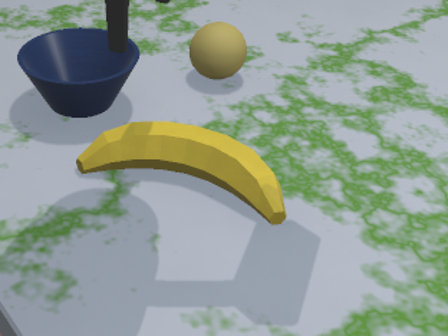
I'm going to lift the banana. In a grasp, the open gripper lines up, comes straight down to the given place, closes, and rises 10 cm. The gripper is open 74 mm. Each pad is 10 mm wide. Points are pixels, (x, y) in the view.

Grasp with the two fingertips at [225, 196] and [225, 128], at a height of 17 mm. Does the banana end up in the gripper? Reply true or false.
false
